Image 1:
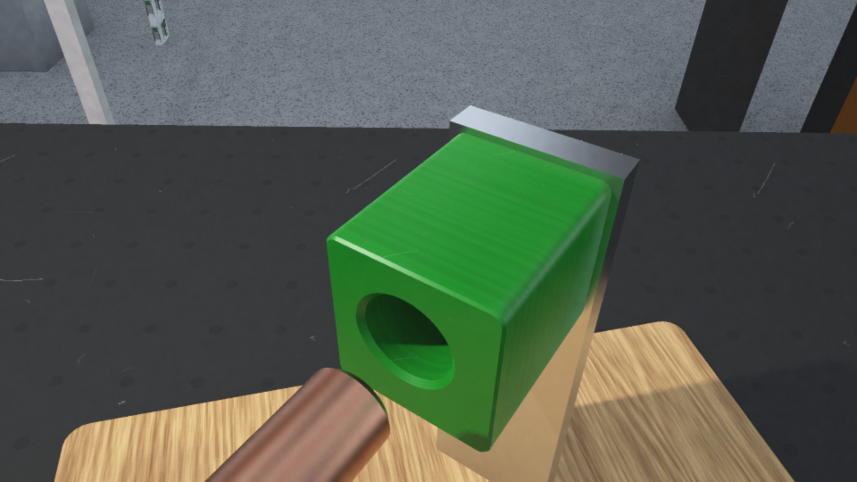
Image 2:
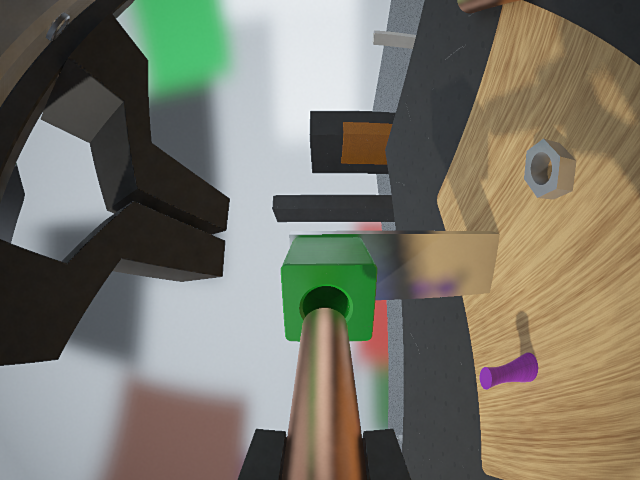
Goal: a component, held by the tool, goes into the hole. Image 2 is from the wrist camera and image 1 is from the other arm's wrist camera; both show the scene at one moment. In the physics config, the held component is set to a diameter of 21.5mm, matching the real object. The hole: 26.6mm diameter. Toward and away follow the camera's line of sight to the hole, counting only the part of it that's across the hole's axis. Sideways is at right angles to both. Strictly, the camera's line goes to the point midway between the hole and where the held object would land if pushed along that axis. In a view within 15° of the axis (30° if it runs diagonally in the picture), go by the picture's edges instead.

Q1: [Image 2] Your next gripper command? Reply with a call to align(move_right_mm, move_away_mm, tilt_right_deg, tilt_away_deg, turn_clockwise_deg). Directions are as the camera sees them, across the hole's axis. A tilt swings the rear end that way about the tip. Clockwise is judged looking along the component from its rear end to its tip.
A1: align(0.8, 1.7, 0, 0, 0)
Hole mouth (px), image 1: (403, 342)
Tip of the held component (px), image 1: (356, 399)
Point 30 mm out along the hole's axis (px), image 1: (322, 429)
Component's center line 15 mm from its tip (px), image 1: (311, 448)
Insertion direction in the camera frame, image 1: [0.56, -0.52, 0.64]
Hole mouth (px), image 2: (326, 308)
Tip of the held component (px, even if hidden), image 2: (324, 325)
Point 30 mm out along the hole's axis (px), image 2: (326, 339)
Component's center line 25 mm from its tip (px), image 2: (324, 357)
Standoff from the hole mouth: 20.1 mm
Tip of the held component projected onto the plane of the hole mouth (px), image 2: (324, 306)
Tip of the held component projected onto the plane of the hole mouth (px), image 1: (408, 343)
